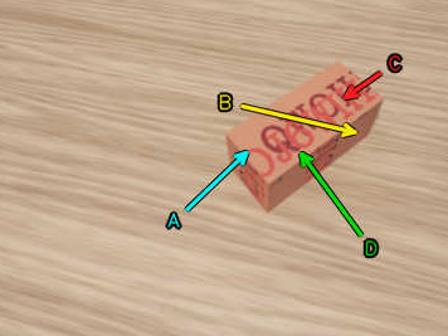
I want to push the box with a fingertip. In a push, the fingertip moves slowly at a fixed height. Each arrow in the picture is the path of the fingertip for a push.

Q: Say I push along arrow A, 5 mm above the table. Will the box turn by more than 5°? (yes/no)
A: yes
